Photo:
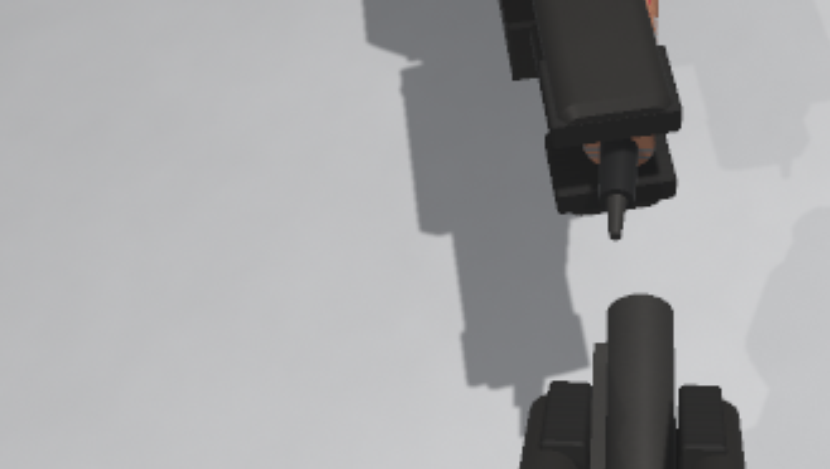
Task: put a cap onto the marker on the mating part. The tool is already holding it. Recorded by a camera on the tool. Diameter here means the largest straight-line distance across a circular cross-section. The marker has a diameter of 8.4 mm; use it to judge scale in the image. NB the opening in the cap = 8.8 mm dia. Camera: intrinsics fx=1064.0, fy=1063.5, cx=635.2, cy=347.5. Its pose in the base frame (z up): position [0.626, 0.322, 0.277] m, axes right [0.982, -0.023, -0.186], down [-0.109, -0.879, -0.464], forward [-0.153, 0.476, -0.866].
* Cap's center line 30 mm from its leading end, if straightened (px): (636, 460)
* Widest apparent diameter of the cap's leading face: 66 px
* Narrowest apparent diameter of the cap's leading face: 39 px
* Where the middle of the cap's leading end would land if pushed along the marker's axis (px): (642, 225)
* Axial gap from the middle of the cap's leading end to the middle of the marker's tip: 20.1 mm

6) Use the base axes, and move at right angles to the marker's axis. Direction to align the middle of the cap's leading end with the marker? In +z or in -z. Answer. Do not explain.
-z

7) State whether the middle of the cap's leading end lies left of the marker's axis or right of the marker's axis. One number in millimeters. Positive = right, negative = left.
+5.4

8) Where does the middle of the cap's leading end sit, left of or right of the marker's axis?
Right

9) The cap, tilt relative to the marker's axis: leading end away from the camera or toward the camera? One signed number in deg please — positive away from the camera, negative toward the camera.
+5

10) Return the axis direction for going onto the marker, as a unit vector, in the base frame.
[0.05, 1.00, -0.02]
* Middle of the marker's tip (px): (615, 236)

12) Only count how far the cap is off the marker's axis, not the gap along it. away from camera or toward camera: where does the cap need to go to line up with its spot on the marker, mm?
away from camera, 4.3 mm
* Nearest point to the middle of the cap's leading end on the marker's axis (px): (611, 323)
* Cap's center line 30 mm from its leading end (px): (639, 453)
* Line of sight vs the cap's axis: 54°

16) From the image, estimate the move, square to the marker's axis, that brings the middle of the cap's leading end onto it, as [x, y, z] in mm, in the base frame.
[-6.2, 0.2, -3.1]
